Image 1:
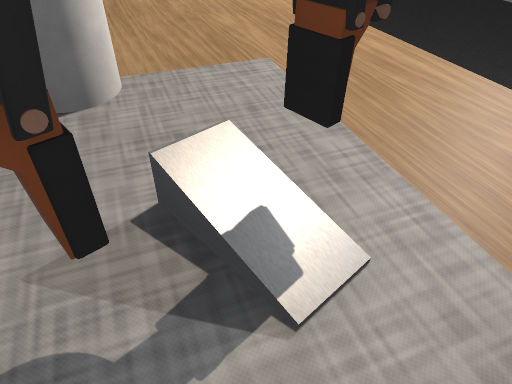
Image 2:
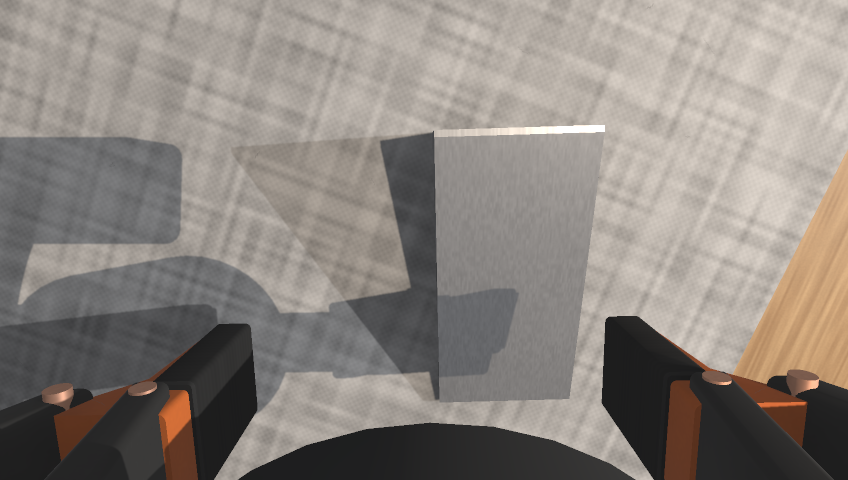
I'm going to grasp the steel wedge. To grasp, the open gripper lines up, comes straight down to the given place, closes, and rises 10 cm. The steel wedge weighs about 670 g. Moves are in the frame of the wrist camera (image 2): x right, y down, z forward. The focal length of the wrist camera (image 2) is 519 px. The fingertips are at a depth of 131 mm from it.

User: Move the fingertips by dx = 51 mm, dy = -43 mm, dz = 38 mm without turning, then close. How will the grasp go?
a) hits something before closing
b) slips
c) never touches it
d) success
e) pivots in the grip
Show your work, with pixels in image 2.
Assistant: Open fingertips: (448, 206) and (718, 200)
Their height above the table: 14 mm
Way in: a finger hits the steel wedge at (434, 174).
Answer: a

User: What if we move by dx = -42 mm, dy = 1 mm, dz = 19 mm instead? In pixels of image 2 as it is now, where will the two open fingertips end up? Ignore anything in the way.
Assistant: (132, 354) and (436, 348)

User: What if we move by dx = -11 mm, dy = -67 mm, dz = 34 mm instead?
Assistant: (254, 130) and (531, 125)
